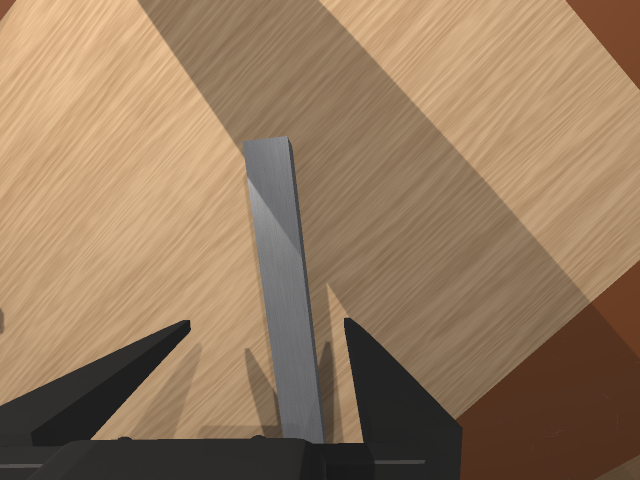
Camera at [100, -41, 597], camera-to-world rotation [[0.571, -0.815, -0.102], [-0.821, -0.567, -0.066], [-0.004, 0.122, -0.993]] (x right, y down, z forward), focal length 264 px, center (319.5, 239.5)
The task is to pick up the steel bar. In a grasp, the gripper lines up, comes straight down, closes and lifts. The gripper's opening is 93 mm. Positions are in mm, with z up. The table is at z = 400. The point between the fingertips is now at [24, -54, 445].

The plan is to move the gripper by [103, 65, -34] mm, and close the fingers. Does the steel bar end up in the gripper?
No

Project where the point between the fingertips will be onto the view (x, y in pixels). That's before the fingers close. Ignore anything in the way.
[281, 129]

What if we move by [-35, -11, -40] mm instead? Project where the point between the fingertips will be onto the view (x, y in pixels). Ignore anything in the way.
[265, 344]

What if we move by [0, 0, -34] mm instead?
[276, 304]

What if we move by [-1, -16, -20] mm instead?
[291, 324]

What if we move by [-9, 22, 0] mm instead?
[228, 315]

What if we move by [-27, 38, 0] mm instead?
[189, 324]
